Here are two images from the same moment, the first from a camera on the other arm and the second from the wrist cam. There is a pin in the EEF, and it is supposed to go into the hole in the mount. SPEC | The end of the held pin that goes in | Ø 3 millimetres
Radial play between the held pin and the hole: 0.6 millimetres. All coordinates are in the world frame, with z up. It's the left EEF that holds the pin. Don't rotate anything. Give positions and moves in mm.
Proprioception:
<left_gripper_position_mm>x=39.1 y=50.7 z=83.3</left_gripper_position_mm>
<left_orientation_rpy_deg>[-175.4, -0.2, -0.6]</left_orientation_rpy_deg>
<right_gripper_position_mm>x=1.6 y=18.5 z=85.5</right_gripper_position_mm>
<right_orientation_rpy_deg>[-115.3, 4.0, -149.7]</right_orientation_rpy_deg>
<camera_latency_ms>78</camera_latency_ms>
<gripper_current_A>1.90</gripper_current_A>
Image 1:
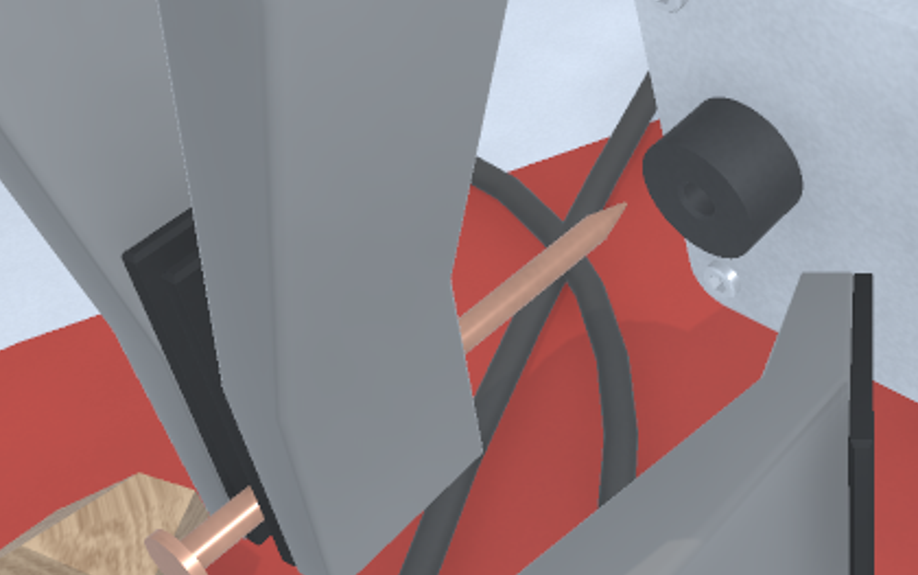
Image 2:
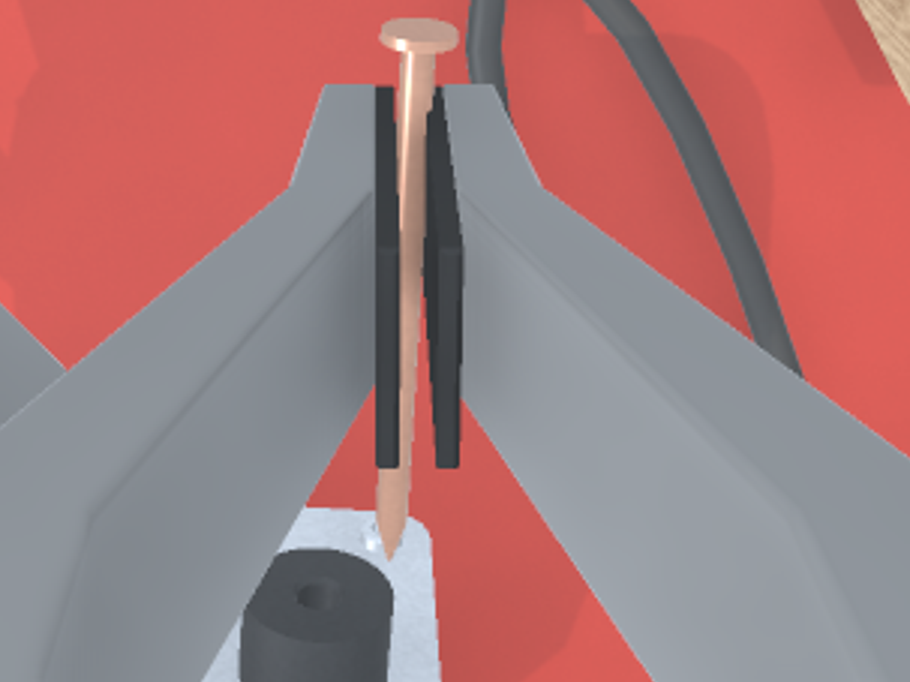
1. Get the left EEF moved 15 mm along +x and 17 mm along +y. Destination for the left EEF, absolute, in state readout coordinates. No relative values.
x=54.1 y=67.7 z=83.3
